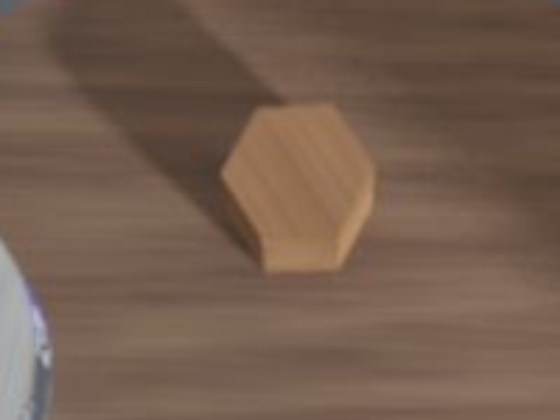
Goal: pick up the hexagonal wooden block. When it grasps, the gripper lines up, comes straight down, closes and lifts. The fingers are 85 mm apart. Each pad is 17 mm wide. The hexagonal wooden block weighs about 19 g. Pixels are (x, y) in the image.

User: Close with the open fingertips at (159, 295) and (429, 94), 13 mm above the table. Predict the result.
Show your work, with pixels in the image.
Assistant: Way in: clear.
The fingers overlap it by 23 mm from their tips.
Width at the pads: 33 mm
Once gripped, the pads press on it head-on.
Weight: about 19 g
Center of mass: (298, 190), 1 mm horizontally from the middle of where it's gripped
The pads can hold that.
Answer: It's held firmly, and lifts cleanly.
